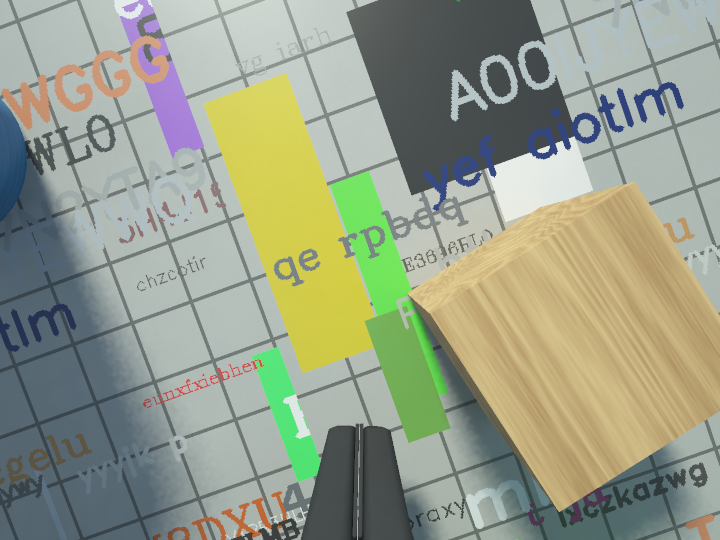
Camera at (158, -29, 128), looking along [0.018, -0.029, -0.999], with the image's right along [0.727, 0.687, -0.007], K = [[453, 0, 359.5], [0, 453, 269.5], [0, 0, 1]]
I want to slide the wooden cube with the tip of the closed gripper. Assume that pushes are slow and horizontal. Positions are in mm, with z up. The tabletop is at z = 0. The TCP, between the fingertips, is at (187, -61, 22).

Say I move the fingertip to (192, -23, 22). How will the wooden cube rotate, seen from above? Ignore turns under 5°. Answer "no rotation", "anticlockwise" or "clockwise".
clockwise

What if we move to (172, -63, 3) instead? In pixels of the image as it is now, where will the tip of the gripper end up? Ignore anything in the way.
(318, 377)

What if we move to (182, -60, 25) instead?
(345, 422)
